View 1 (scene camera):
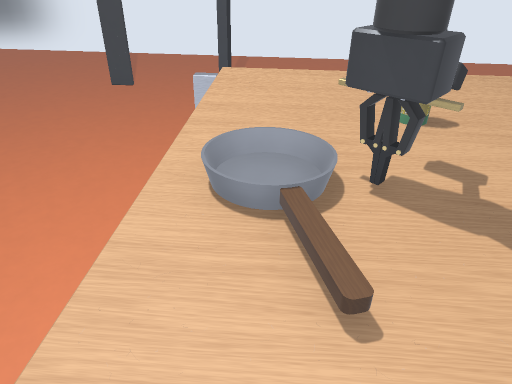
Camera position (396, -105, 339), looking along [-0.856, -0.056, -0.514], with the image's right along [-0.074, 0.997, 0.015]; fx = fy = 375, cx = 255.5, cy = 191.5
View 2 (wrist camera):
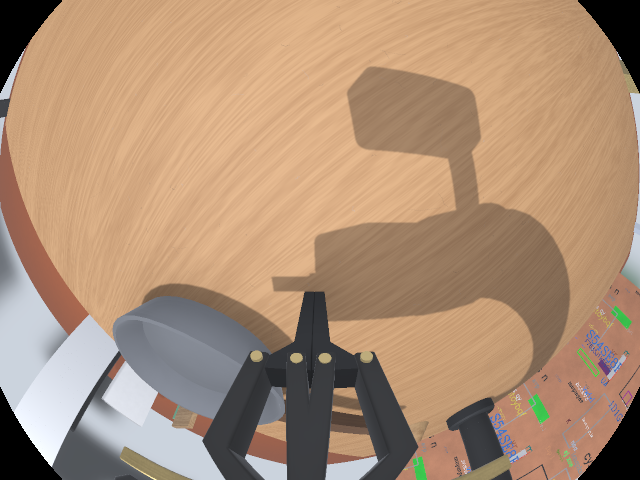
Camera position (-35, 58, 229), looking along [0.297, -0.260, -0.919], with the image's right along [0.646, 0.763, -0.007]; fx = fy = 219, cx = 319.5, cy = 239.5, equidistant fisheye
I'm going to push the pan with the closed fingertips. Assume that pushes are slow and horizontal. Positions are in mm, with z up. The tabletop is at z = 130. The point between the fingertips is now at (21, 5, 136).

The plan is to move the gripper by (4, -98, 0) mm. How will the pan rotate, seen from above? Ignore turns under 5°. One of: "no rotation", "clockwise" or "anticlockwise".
no rotation

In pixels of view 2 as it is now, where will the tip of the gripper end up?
(223, 360)

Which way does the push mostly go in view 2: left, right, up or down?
left

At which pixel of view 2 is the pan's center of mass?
(213, 372)

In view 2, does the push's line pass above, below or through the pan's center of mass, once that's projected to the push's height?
Through it
